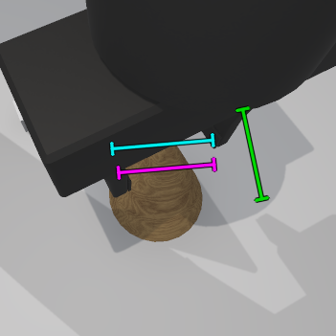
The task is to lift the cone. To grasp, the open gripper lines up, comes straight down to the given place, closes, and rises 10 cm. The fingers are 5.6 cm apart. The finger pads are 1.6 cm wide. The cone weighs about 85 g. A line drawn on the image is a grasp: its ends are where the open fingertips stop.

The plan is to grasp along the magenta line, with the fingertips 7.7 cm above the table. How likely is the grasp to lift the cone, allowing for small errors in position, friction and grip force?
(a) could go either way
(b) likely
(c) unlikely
b
